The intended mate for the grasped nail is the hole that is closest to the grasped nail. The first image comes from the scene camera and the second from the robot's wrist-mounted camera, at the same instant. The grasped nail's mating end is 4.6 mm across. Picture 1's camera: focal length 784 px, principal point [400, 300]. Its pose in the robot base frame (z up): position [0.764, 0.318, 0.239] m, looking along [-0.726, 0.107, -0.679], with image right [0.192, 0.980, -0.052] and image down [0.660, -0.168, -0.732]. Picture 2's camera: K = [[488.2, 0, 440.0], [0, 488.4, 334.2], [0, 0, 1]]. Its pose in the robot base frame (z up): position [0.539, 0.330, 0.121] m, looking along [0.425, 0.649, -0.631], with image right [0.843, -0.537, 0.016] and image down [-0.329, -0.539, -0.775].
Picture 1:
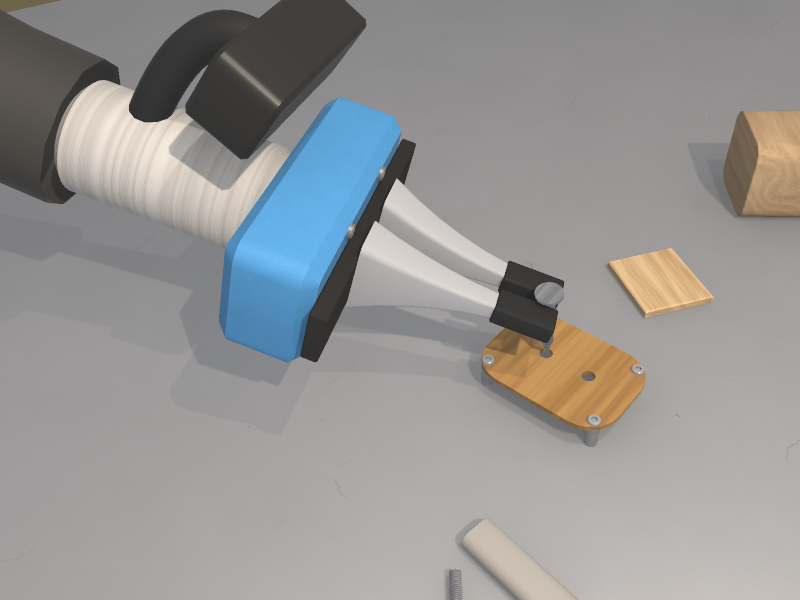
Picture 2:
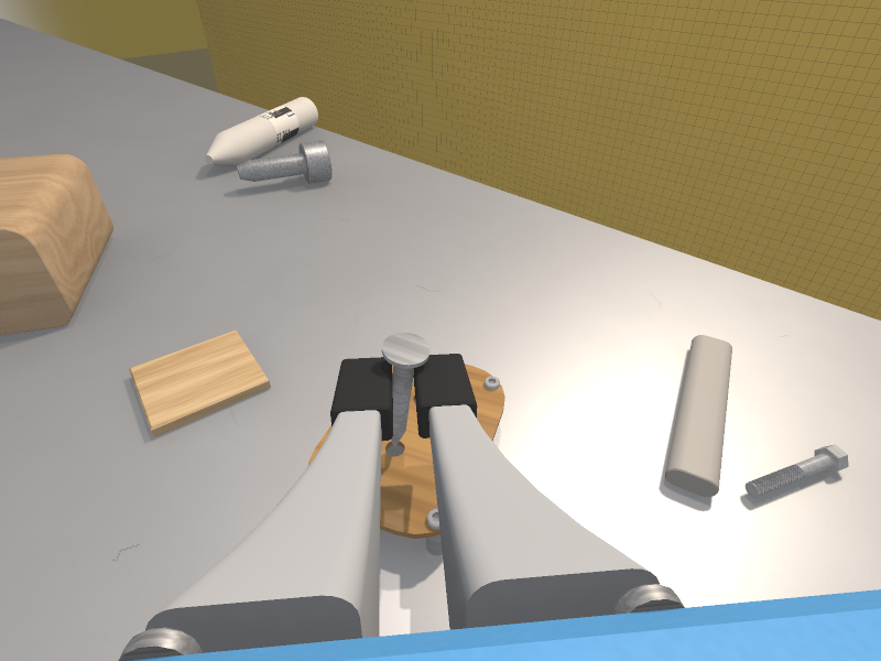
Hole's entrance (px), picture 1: [546, 353]
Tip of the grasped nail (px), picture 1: [546, 351]
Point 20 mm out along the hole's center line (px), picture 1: [550, 315]
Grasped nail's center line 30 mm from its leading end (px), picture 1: [549, 298]
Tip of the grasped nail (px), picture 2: [394, 445]
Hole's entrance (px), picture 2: [395, 448]
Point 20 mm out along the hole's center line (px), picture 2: [391, 393]
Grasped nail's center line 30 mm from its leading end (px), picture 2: [405, 358]
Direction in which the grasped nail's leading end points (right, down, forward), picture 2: [-0.13, 0.76, 0.64]
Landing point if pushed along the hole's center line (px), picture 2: [395, 448]
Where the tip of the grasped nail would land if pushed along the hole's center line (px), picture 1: [546, 353]
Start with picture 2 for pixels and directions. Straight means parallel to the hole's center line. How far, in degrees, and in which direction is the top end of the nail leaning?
6° to the right
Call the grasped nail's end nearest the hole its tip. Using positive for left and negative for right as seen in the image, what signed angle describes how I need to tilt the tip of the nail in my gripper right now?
-6°
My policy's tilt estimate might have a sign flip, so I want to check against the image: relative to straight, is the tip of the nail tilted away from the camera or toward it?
The tip is tilted away from the camera.
